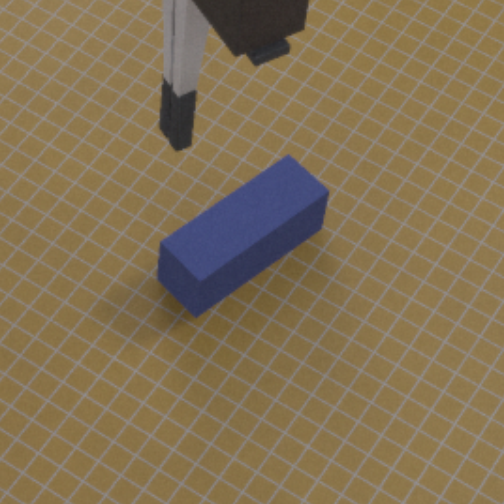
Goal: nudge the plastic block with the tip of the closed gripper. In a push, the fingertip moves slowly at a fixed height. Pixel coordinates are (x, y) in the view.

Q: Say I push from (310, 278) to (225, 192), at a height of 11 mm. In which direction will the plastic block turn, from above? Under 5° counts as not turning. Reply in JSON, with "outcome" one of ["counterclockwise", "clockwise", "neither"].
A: {"outcome": "counterclockwise"}
